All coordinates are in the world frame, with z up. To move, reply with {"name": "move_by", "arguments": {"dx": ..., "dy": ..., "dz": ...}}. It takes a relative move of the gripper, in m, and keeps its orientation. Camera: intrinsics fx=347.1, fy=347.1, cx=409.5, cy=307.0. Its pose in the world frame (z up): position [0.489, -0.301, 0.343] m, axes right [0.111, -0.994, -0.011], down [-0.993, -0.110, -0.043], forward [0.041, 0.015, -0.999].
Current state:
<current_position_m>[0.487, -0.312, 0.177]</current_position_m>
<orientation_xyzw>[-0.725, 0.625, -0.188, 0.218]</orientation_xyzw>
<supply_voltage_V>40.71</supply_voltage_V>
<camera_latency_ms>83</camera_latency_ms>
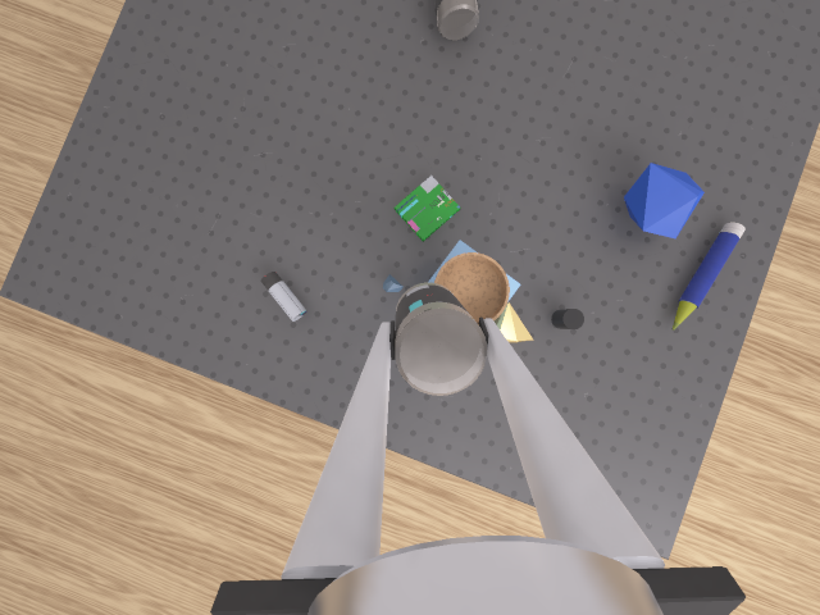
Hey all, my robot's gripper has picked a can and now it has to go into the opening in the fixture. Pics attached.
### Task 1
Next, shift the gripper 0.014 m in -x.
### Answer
{"name": "move_by", "arguments": {"dx": -0.014, "dy": 0.000, "dz": 0.000}}
